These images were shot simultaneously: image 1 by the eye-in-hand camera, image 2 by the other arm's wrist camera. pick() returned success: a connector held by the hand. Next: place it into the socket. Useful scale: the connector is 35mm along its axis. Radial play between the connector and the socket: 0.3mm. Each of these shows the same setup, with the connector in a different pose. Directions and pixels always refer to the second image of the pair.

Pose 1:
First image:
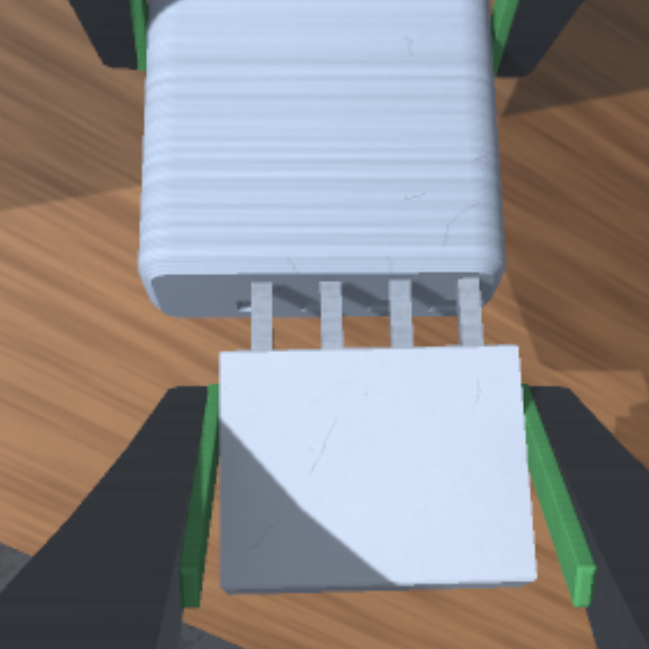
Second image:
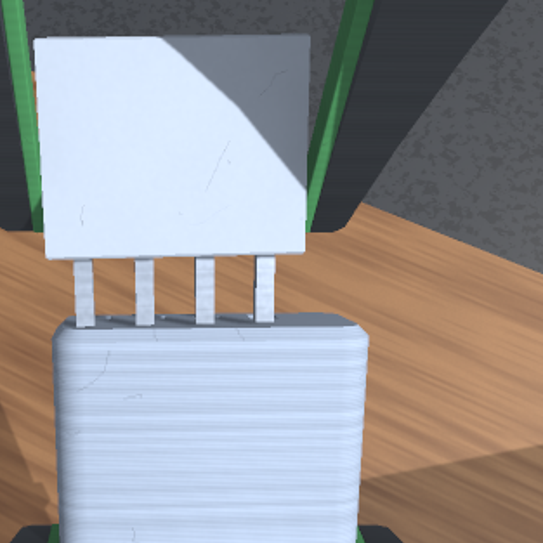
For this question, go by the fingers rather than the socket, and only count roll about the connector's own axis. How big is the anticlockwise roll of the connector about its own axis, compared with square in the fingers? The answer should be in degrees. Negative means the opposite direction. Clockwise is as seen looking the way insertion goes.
0.0
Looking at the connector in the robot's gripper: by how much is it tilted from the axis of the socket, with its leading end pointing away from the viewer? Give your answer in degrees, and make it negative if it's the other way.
-0.3
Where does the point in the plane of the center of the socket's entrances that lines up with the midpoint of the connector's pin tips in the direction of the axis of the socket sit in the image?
(174, 325)
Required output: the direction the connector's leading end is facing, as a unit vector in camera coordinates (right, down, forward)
[0.02, 0.96, 0.28]

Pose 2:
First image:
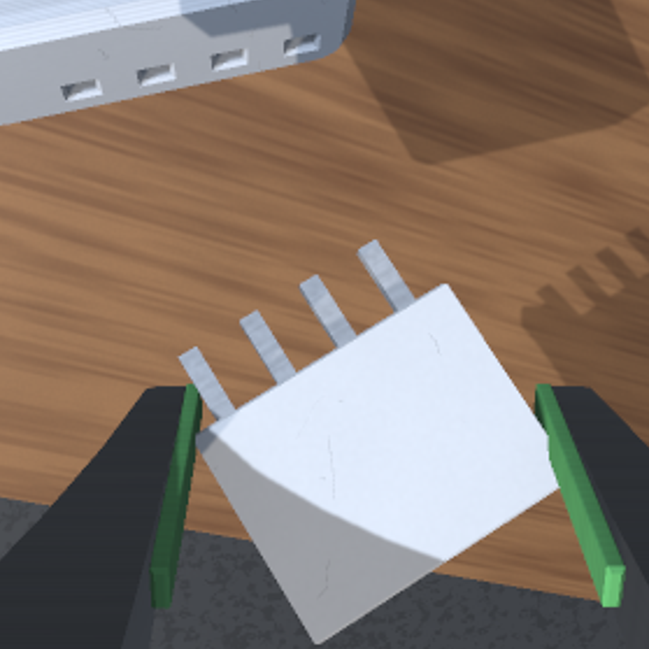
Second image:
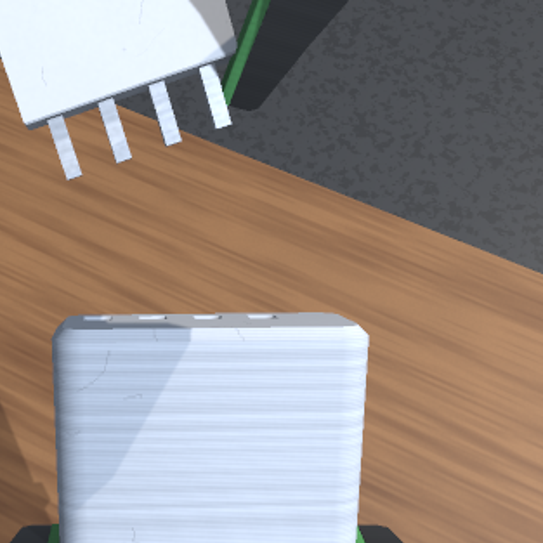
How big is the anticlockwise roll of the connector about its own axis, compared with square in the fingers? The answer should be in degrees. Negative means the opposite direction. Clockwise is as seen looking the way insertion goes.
-1.1
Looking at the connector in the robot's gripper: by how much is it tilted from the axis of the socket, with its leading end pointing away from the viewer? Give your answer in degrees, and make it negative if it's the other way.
0.8
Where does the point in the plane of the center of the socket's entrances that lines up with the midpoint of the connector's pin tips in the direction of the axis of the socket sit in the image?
(149, 306)
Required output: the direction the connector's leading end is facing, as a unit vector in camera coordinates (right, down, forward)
[0.31, 0.91, 0.28]
